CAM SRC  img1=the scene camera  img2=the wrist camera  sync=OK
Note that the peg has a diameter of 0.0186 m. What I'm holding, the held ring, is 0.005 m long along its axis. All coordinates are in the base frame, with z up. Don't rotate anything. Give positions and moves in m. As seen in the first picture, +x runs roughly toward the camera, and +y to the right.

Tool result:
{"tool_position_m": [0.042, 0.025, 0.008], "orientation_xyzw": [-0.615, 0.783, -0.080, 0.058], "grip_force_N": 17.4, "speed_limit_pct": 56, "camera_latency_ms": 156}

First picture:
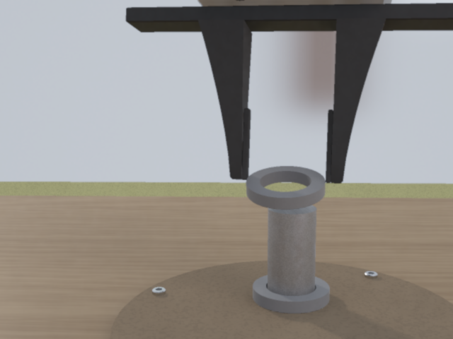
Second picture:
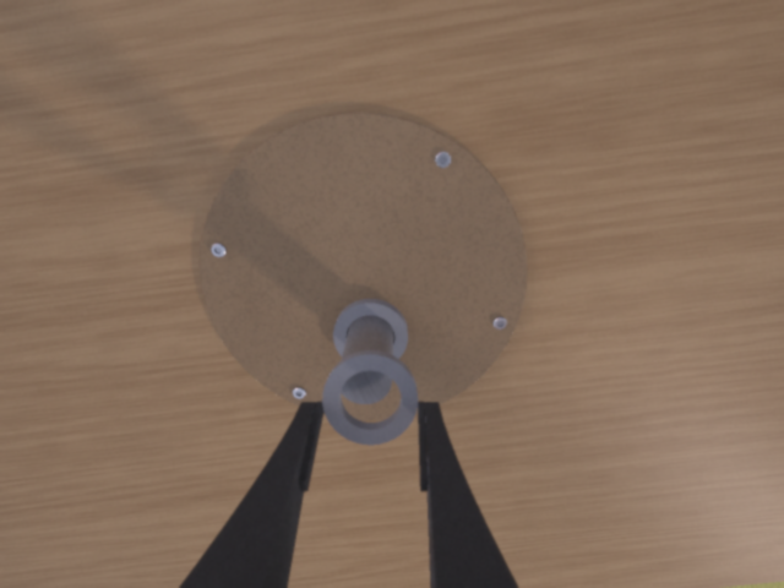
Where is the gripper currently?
[0.042, 0.025, 0.008]
